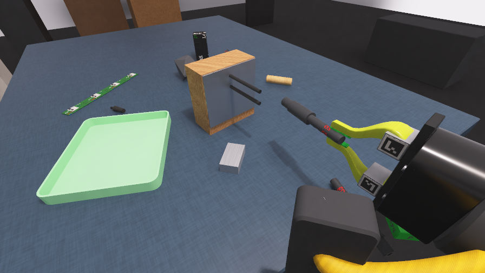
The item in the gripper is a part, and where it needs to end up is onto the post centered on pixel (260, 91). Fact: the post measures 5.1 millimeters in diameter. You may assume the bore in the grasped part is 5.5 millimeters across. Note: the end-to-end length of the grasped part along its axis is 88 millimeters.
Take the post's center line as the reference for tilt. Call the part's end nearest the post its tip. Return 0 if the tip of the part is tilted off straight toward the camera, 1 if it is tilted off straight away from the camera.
1
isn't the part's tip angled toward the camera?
no
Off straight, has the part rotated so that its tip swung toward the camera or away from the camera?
Away from the camera
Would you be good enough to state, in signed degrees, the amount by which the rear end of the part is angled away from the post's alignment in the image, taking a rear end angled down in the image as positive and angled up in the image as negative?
+5°
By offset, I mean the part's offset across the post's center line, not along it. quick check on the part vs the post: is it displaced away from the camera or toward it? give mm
away from the camera, 15.0 mm
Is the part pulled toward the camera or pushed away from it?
pushed
